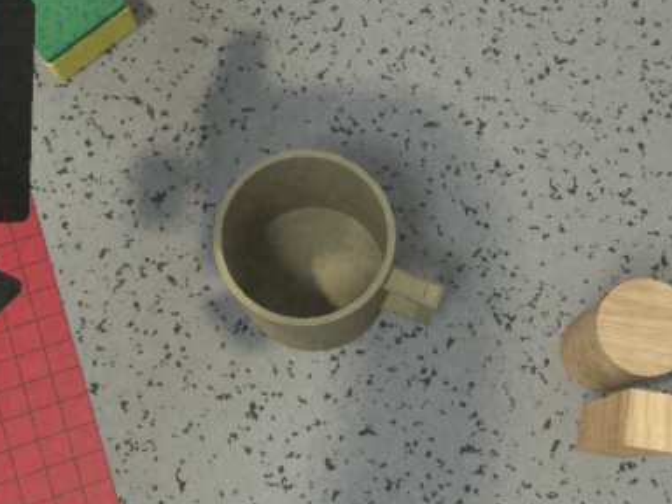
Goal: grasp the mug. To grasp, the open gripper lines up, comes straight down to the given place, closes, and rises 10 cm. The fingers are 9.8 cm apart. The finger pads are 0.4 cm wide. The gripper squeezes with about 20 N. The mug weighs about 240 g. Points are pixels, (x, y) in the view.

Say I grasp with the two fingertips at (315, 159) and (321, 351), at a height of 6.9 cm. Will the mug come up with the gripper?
Yes.
